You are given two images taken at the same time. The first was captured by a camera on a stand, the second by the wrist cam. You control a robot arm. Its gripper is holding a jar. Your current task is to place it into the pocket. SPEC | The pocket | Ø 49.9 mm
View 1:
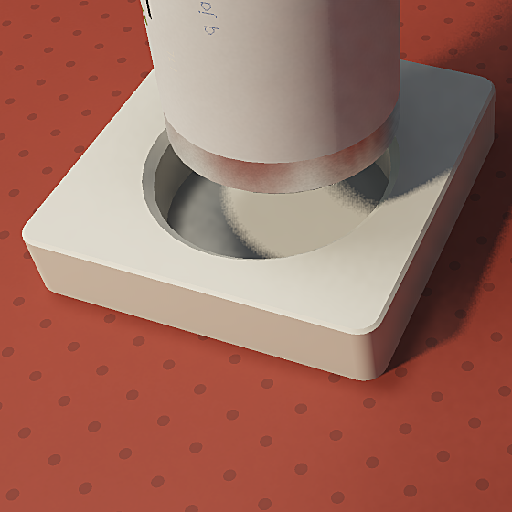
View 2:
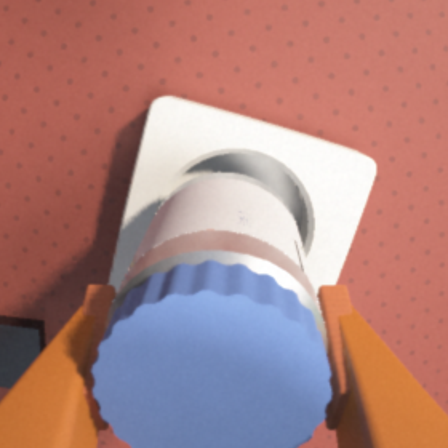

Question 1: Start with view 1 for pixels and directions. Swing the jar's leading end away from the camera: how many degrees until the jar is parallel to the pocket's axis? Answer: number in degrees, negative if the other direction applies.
2
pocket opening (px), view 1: (271, 163)
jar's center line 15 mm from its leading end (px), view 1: (279, 62)
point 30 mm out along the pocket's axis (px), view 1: (248, 48)
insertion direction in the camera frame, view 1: [0.02, 0.65, 0.76]
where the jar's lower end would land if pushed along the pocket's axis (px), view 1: (291, 157)
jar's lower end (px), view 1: (285, 123)
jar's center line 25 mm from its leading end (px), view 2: (221, 277)
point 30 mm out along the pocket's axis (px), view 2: (239, 260)
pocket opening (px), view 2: (235, 228)
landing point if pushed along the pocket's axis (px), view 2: (223, 233)
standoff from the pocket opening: 10 mm
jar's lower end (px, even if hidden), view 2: (224, 242)
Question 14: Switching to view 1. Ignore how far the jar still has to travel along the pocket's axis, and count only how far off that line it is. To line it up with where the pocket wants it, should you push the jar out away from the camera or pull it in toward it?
Pull in
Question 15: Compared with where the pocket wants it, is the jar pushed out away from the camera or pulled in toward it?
Pushed out
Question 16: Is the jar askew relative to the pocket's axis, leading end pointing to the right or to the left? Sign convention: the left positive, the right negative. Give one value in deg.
4
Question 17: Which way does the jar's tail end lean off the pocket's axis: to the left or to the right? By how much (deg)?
4° right
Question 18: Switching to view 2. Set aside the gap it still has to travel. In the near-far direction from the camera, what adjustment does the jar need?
Move it nearer the camera.
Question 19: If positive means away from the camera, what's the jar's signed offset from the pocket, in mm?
+1 mm
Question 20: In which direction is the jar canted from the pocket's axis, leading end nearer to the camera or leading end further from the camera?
nearer
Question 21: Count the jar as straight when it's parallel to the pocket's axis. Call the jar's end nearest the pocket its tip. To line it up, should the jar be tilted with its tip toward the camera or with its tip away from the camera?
Tilt it 3° with its tip away from the camera.
